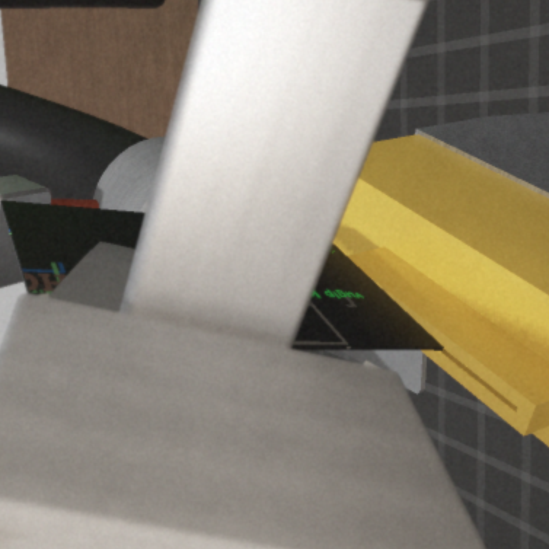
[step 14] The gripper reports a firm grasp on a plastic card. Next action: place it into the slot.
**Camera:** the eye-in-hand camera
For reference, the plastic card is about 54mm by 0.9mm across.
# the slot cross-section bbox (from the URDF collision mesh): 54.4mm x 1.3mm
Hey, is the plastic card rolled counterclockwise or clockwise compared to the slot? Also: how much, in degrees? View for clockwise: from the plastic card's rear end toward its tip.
1 degree clockwise
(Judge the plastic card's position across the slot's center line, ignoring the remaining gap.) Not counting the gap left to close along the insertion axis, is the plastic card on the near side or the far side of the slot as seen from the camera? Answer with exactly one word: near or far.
far
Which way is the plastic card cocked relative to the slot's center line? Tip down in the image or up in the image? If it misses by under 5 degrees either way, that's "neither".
down
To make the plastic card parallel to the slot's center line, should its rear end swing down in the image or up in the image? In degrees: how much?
14 degrees down
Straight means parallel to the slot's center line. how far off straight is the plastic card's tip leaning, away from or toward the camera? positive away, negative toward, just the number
+5°
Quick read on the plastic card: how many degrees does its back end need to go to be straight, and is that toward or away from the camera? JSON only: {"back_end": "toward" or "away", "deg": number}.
{"back_end": "away", "deg": 5}
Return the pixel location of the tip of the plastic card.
[372, 281]
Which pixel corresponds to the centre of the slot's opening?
[422, 334]
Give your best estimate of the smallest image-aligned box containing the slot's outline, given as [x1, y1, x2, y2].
[351, 276, 512, 408]
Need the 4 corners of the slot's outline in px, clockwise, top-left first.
[352, 276], [512, 404], [510, 408], [351, 280]
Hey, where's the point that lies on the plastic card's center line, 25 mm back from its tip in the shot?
[284, 276]
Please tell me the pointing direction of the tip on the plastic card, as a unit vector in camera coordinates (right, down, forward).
[0.92, 0.06, 0.40]
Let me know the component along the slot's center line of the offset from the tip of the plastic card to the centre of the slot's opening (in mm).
5
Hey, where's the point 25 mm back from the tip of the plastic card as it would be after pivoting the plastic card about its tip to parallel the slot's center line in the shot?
[284, 304]
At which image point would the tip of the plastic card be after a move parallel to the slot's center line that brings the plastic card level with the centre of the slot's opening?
[388, 276]
